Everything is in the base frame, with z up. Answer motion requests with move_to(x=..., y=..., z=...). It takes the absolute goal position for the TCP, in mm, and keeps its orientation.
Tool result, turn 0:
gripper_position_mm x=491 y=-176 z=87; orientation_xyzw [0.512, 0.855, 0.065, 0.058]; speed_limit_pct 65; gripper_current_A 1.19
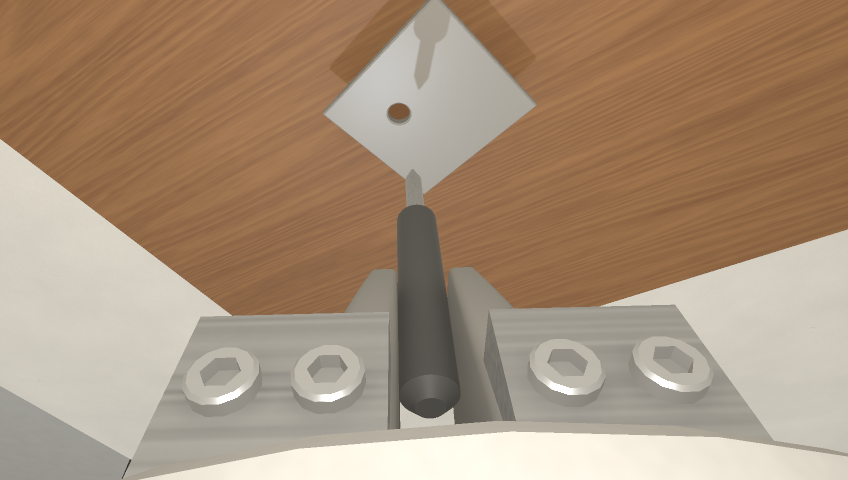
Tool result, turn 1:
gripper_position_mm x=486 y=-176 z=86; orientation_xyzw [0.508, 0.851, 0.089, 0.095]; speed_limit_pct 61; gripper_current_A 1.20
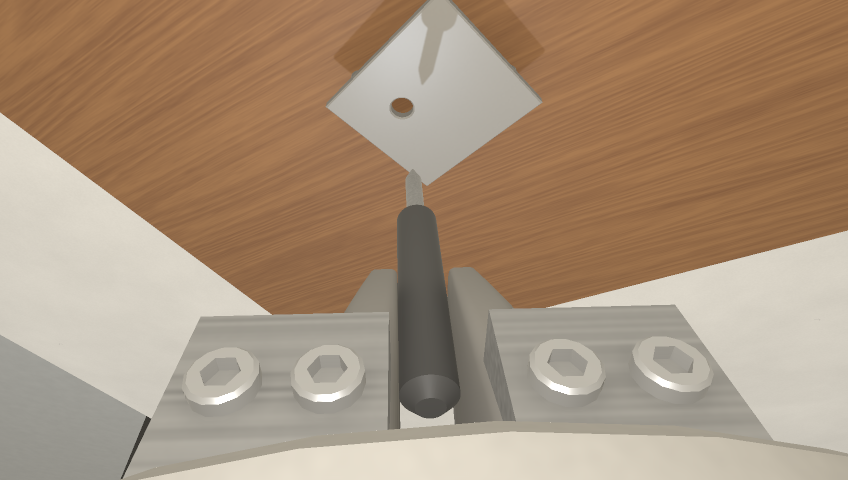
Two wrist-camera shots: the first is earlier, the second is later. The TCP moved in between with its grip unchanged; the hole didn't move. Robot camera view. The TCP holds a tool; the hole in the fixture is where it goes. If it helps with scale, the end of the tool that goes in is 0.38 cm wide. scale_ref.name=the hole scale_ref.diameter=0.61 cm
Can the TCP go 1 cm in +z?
move_to(x=486, y=-176, z=96)
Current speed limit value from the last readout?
61%
